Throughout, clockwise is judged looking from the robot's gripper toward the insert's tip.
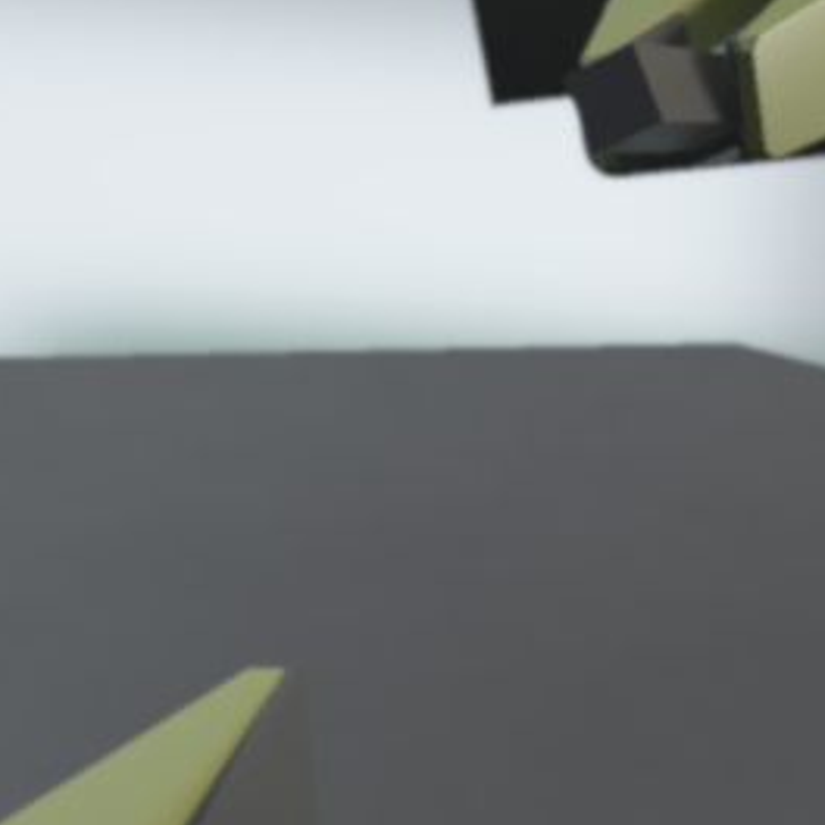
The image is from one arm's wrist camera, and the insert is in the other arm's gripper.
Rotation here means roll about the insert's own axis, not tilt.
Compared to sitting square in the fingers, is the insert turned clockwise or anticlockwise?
clockwise
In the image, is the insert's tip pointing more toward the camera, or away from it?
toward
